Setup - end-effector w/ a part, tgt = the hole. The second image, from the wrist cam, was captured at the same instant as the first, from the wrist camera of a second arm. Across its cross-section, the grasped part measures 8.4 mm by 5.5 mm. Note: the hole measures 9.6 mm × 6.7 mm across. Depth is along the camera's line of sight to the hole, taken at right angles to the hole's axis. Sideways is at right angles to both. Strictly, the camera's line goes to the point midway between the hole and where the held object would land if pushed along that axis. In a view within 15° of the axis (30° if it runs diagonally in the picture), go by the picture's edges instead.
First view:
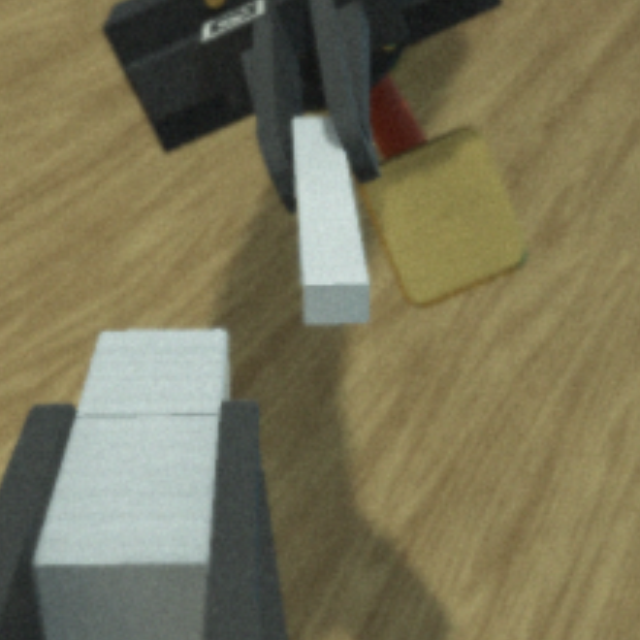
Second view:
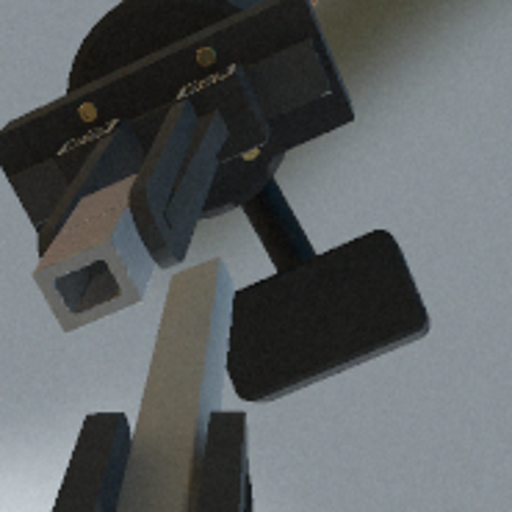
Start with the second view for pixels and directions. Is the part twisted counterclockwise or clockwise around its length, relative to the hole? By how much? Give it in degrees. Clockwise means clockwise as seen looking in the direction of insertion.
clockwise, 1 degree
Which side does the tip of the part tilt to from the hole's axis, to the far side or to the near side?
near side
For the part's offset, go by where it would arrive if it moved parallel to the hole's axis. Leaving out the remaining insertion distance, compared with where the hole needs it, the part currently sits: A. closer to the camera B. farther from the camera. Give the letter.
A
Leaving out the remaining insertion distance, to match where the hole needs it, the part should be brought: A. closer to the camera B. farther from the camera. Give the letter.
B
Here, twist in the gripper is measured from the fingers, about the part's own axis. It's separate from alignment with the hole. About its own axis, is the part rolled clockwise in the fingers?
no
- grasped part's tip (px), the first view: (336, 304)
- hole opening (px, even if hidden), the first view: (166, 375)
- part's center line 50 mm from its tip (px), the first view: (320, 171)
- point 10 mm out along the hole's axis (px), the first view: (172, 340)
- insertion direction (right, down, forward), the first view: [0.02, 0.47, -0.88]
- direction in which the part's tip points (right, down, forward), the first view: [0.02, 0.50, -0.86]
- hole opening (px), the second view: (87, 287)
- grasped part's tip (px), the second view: (202, 281)
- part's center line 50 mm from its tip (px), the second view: (175, 443)
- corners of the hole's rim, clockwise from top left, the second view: (52, 281), (103, 258), (122, 294), (71, 316)
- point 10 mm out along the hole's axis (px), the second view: (76, 308)
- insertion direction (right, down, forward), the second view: [0.02, -0.43, 0.90]
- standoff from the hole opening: 14 mm
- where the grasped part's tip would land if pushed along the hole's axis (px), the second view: (209, 253)
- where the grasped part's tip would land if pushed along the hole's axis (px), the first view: (342, 350)
